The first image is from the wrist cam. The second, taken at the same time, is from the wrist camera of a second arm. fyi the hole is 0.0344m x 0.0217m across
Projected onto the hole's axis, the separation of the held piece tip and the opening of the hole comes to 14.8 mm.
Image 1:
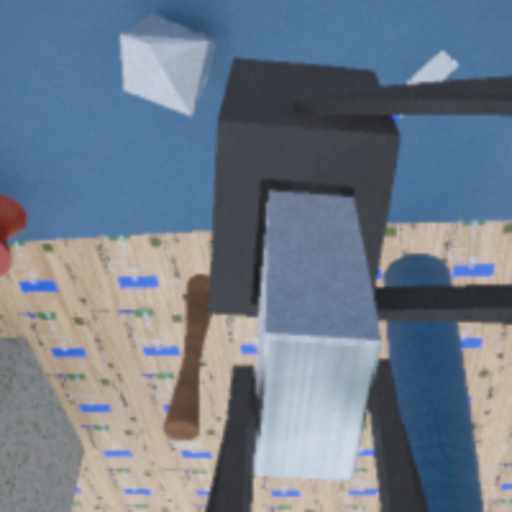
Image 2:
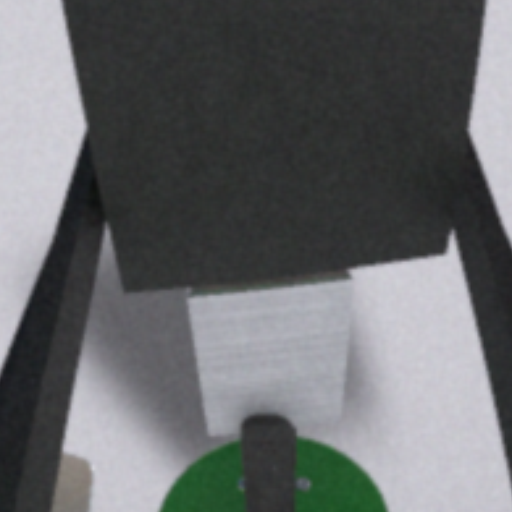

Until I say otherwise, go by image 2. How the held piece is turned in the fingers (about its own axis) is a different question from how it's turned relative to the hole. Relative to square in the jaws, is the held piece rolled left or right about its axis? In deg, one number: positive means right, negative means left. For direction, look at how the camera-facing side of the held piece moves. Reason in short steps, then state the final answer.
Across its tip, its midline runs from (188, 259) to (340, 243)
Square in the fingers, that would run from (188, 251) to (342, 250)
So it's rolled about 8° right
=> 8
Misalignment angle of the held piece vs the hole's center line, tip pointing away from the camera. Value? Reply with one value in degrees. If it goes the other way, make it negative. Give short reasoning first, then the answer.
Tip at (265, 251)
50 mm back along its center line: (270, 393)
If it were straight, that would be at (270, 391)
The difference has a component of 1.7 px closer to the camera
At about 3.5 px/mm, that's 1.7 / 3.5 = 0.5 mm
Its rear end leans asin(0.5 / 50) = 1° that way, so its tip points farther from the camera
=> 1
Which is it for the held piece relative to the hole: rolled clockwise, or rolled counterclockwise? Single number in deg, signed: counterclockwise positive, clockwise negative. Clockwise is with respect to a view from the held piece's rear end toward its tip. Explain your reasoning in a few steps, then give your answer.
Across its tip, its midline runs from (188, 259) to (340, 243)
Matched to the hole, that would run from (188, 259) to (340, 242)
So it's rolled about 0°
=> 0
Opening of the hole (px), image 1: (300, 247)
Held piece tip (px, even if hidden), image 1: (304, 255)
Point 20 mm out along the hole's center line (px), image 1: (302, 292)
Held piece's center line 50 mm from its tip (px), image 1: (312, 404)
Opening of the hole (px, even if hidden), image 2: (298, 191)
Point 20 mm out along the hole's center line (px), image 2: (298, 266)
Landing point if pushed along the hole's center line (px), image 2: (263, 195)
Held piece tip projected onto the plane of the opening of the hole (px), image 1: (303, 224)
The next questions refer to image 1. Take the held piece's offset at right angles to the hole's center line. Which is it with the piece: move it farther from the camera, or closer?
Move it farther from the camera, 6.2 mm.
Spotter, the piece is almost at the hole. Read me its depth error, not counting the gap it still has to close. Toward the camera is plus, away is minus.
+6.2 mm
